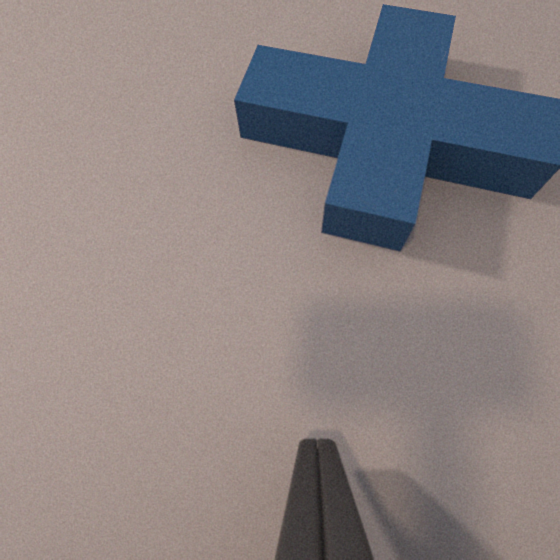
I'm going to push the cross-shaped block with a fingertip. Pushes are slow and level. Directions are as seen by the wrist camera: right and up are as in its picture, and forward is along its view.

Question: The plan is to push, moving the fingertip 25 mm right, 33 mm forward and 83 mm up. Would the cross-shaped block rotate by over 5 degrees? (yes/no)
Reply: no

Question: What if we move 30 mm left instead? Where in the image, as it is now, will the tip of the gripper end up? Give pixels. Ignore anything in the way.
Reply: (186, 443)

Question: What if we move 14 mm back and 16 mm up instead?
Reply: (323, 388)

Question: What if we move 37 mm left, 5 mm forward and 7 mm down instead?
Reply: (163, 462)

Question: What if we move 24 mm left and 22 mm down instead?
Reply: (214, 538)

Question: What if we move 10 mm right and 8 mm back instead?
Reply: (366, 458)

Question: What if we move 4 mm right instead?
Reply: (332, 443)
